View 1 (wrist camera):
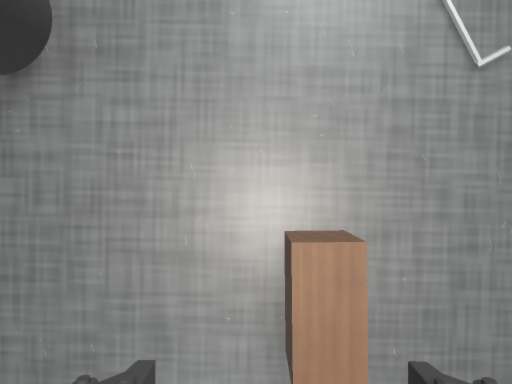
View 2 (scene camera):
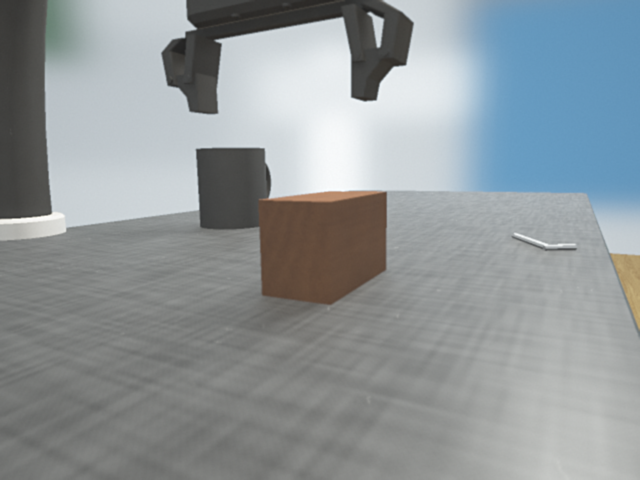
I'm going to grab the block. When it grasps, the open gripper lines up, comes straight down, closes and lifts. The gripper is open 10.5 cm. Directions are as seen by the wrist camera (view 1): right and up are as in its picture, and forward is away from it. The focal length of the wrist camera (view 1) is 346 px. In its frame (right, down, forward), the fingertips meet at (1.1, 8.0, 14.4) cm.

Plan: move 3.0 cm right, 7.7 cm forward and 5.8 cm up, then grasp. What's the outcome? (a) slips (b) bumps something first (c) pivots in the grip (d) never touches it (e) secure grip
e

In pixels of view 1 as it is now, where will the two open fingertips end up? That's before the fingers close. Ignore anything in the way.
(237, 225) and (402, 226)

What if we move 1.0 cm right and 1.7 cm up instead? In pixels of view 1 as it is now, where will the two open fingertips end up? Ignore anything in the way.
(178, 343) and (431, 344)

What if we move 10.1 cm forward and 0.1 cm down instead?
(196, 305) and (345, 306)

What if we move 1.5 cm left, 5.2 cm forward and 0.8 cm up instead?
(155, 318) and (340, 319)

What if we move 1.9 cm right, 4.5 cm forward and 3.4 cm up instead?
(214, 275) and (407, 276)
